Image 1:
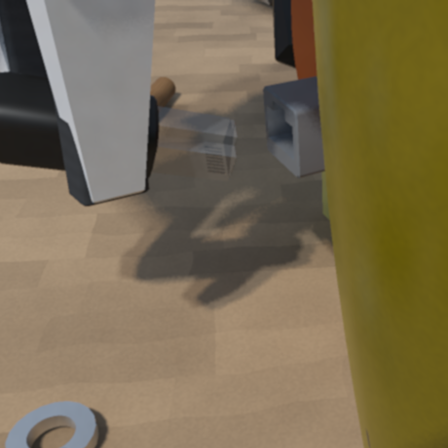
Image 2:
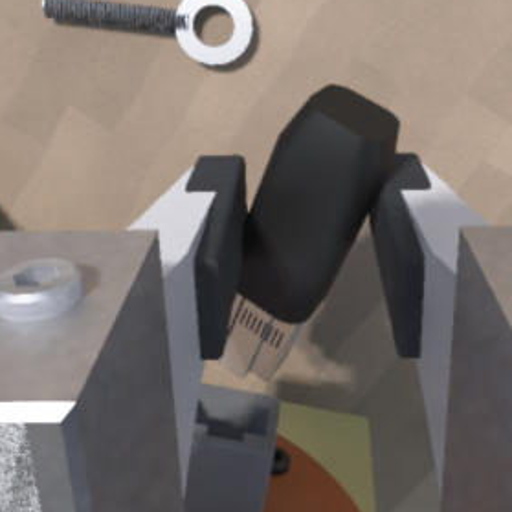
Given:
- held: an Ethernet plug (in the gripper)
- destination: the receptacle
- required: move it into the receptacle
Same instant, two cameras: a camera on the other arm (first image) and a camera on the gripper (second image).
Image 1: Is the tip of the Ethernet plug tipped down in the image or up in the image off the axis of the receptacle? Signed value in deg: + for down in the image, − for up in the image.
20.5

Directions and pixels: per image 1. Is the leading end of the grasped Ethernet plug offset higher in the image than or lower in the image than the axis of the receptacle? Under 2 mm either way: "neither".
neither

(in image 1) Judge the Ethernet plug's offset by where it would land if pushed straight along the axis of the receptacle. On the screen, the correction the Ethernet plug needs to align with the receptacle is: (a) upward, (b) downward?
(a) upward

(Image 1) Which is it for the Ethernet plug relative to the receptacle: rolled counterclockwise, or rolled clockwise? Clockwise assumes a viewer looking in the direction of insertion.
clockwise

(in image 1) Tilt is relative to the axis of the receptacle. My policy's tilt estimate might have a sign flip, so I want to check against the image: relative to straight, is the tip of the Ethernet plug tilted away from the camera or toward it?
The tip is tilted toward the camera.

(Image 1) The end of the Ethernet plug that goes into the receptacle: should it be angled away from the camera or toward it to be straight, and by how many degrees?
Away from the camera, 1.8°

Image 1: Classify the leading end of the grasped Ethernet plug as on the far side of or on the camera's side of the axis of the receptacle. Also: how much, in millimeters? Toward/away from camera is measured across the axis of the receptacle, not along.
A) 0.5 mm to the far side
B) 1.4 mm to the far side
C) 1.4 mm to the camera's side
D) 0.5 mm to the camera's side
B

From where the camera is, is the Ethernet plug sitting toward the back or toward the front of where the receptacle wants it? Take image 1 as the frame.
back
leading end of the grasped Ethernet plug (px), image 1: x=229, y=149
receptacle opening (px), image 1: x=280, y=132
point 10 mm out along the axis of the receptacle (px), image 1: x=234, y=142
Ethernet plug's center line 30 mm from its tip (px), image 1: x=66, y=126
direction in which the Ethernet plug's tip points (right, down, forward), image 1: [0.89, 0.07, 0.44]
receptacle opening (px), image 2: x=229, y=414
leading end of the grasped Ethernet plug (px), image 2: x=246, y=349
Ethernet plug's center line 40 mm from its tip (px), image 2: x=338, y=147
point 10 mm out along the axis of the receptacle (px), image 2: x=239, y=358
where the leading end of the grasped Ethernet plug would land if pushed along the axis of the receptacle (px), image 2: x=236, y=409
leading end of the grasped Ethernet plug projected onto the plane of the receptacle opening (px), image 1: x=278, y=138

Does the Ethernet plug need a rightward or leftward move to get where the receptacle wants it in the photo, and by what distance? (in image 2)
Leftward, 0.8 mm

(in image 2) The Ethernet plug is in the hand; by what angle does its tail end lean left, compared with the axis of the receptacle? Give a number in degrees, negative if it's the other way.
-9.9
